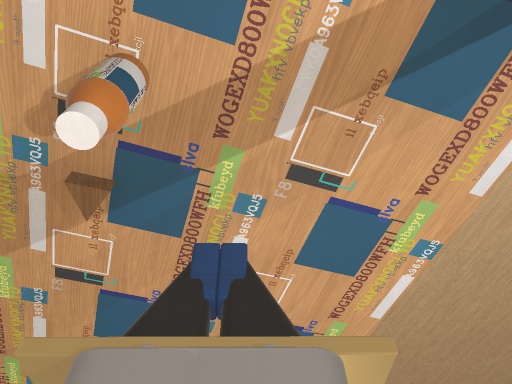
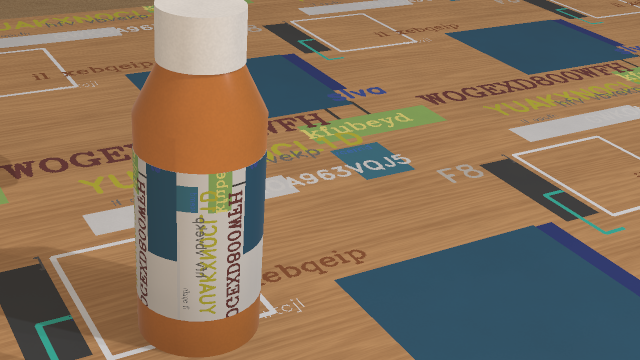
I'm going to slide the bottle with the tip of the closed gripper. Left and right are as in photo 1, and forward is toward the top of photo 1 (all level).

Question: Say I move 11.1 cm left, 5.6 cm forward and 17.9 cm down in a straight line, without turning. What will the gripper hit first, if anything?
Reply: Nothing
